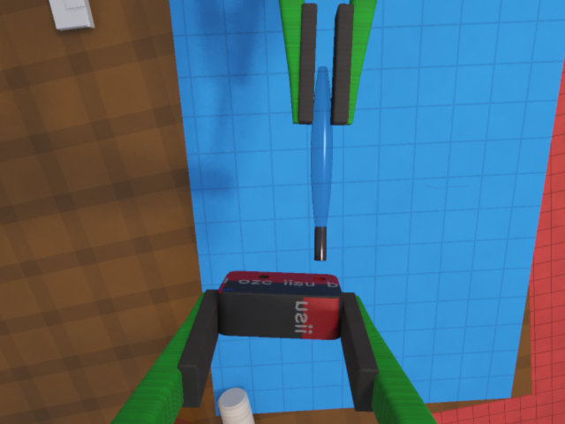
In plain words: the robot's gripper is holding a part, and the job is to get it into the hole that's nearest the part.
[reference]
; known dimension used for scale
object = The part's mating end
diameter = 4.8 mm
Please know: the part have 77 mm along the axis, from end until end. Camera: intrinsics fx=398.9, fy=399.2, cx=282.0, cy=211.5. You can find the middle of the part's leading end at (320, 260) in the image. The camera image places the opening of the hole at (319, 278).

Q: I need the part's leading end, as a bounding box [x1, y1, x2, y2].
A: [314, 260, 326, 261]
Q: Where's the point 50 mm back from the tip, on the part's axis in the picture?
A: (322, 133)
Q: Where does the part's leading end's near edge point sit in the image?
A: (320, 260)
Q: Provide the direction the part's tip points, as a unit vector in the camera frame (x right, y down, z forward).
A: [-0.02, 1.00, -0.07]
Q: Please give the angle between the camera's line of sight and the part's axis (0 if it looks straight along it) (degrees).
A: 87 degrees
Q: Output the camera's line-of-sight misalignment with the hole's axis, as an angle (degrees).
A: 72 degrees
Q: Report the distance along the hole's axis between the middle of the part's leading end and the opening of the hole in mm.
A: 7.9 mm
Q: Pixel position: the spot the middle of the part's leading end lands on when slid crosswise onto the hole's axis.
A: (320, 259)
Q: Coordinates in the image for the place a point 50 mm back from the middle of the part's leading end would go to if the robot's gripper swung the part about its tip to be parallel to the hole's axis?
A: (325, 128)
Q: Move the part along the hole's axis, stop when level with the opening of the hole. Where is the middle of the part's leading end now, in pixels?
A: (319, 280)
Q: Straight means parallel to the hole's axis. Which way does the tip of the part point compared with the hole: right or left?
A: Right
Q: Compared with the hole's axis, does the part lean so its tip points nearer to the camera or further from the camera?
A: Nearer
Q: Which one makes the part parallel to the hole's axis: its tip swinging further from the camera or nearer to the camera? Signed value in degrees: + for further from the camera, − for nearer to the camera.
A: 13
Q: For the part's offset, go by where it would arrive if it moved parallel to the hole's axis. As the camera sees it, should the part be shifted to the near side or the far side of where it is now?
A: the far side
